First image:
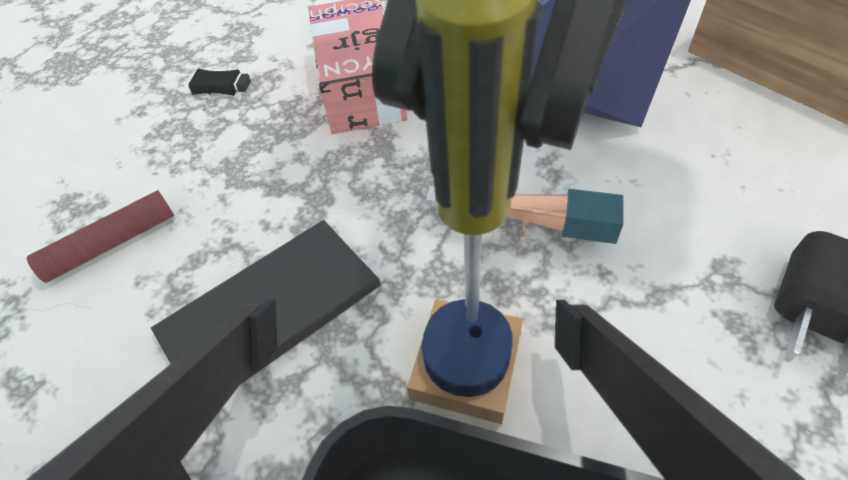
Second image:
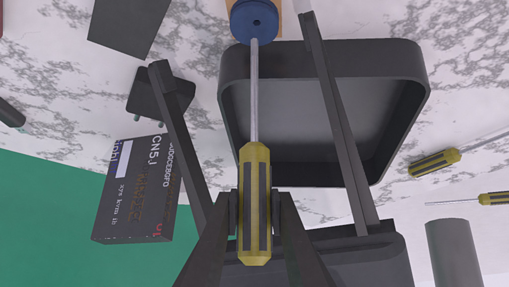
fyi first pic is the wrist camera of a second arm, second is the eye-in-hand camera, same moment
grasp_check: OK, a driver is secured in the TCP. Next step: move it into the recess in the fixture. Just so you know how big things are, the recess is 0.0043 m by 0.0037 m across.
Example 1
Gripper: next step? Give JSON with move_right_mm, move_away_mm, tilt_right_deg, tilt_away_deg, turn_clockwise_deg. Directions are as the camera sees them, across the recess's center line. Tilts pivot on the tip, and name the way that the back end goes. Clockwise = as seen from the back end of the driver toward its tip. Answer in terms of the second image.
{"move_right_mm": 0.7, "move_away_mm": -1.3, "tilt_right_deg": -3, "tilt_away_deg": -8, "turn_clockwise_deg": -14}
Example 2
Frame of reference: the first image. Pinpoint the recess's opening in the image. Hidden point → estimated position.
(475, 331)
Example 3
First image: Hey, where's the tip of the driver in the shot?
(471, 317)
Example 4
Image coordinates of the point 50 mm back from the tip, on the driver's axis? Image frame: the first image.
(473, 222)
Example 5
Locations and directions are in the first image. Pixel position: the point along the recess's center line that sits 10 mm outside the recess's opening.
(476, 313)
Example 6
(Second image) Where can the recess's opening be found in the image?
(256, 22)
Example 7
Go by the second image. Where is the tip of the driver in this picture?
(254, 39)
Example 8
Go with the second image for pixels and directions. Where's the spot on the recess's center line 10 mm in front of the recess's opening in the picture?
(256, 37)
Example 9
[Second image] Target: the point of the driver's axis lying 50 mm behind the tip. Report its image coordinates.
(254, 136)
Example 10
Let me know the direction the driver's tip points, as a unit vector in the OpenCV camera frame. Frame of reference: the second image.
[0.00, -0.94, 0.34]
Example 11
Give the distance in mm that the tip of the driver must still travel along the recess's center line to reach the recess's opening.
9.9 mm
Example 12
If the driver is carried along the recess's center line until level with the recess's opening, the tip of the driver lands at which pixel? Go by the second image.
(255, 24)
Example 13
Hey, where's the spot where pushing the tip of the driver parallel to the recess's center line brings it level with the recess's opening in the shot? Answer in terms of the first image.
(471, 334)
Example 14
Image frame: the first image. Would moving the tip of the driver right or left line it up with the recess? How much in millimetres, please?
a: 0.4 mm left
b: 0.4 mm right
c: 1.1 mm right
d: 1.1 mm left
c
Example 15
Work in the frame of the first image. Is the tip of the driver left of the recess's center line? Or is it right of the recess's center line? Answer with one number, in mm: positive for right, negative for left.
-1.1
